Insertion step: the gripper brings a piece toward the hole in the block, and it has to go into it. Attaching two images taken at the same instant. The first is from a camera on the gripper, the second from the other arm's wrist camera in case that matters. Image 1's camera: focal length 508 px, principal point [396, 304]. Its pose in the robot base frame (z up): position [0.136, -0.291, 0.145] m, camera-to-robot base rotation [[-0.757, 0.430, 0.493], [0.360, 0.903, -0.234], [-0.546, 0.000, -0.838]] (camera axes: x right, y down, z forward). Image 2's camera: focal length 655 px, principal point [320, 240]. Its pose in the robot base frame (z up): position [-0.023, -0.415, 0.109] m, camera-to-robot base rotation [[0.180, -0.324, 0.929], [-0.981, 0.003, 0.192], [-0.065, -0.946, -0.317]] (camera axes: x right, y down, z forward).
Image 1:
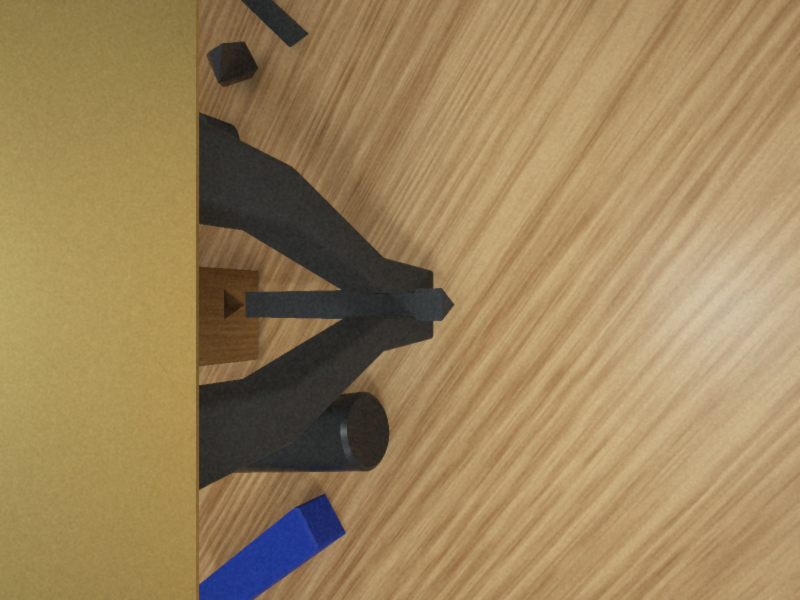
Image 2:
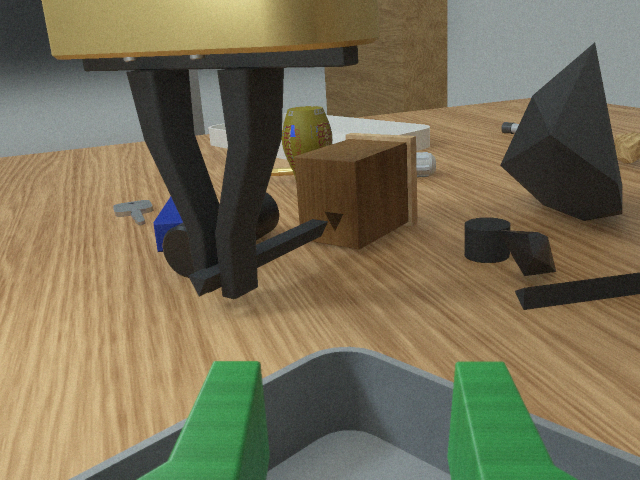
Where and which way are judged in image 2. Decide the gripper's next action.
It's lined up and straight, so guide it straight in.
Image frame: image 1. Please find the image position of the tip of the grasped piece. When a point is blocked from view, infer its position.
[251, 304]
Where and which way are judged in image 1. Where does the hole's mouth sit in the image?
[231, 304]
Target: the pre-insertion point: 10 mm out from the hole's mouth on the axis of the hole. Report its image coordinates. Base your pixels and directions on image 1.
[249, 304]
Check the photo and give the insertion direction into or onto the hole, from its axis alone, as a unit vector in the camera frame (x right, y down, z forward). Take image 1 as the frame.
[-0.84, 0.00, 0.55]
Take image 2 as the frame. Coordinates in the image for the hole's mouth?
[334, 219]
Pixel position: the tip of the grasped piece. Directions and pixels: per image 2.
[320, 225]
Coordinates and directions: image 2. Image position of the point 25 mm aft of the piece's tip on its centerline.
[288, 240]
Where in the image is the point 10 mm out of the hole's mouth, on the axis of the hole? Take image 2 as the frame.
[322, 224]
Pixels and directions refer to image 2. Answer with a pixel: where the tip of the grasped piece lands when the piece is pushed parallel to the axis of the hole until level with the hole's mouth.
[334, 219]
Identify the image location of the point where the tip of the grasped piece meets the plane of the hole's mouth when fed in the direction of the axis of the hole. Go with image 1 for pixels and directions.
[231, 304]
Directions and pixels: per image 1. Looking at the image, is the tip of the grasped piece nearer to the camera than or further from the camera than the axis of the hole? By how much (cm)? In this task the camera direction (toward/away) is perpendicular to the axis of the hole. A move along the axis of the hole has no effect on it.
0.0 cm
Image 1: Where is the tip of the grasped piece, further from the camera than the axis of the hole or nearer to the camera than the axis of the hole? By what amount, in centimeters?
0.0 cm
